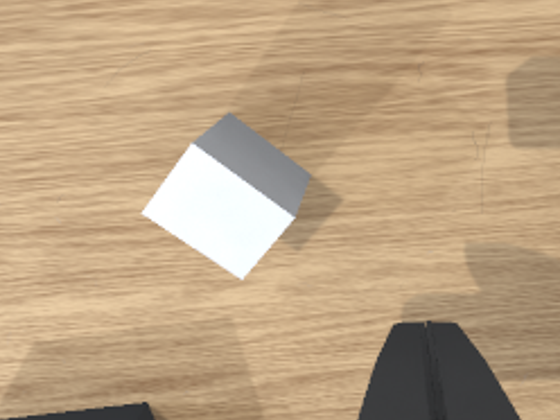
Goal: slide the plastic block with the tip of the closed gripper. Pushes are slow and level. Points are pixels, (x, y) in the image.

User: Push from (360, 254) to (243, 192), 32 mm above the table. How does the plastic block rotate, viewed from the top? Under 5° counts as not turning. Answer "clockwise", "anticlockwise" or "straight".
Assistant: anticlockwise
